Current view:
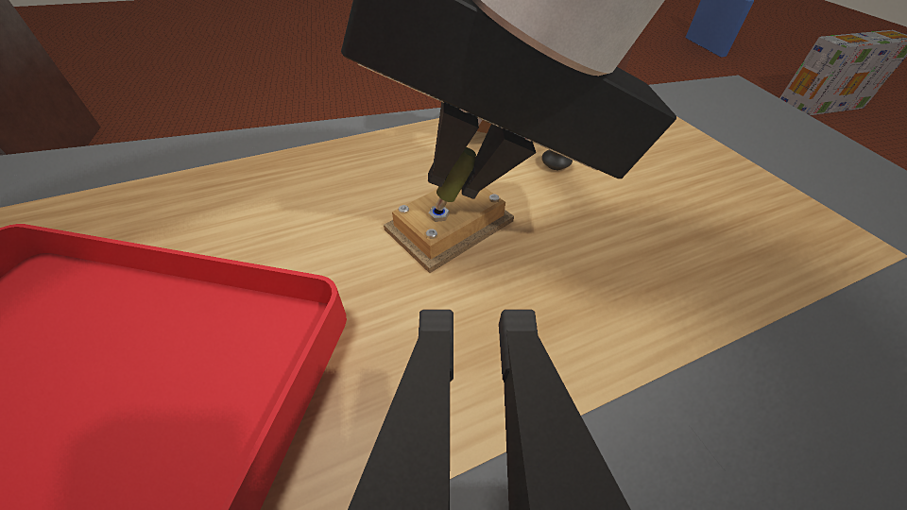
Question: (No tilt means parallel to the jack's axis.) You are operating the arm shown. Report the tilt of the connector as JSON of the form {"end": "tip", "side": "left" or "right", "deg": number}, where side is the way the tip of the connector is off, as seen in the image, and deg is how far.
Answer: {"end": "tip", "side": "left", "deg": 24}
